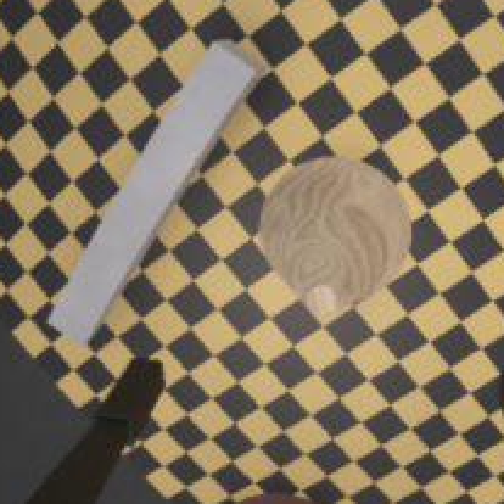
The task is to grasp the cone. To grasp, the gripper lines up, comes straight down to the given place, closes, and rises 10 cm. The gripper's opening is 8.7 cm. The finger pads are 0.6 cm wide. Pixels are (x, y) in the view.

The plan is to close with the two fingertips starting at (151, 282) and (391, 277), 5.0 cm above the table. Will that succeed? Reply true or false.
true
